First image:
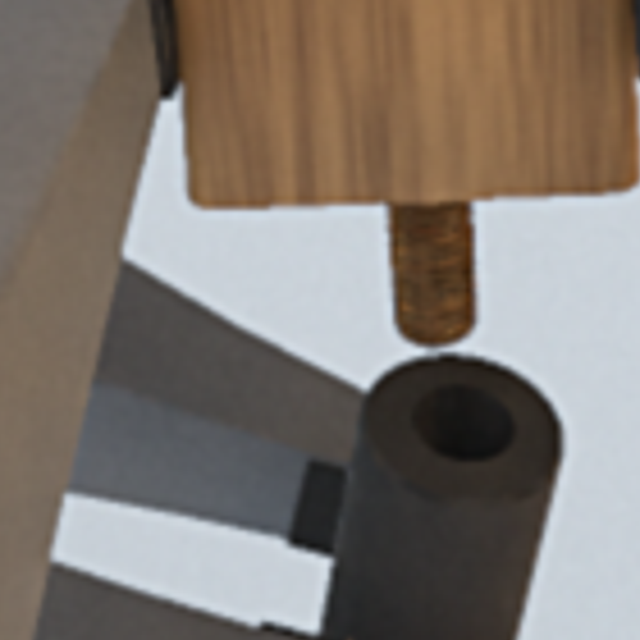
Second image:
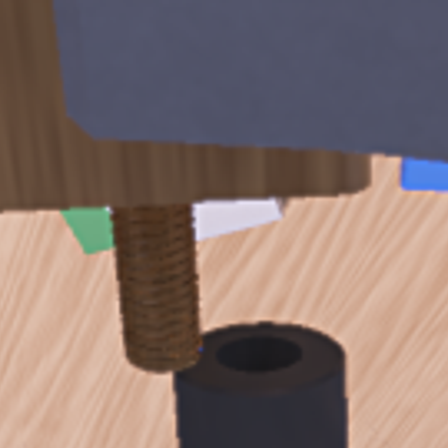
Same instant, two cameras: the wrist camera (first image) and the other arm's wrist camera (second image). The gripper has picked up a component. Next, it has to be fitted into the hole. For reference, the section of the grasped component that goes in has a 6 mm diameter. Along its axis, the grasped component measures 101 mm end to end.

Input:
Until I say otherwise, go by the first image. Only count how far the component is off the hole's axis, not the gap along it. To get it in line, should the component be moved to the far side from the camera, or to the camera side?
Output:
To the camera side, 7.0 mm.
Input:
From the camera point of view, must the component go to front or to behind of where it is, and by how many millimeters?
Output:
To front, 7.0 mm
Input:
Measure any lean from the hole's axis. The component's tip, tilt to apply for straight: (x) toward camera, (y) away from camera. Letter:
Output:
x
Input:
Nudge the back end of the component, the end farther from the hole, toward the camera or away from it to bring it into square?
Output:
Away from it
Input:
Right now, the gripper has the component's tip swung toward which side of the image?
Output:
Right
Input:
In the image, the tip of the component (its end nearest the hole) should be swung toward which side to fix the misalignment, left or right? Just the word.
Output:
left
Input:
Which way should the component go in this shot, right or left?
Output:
It should go right.
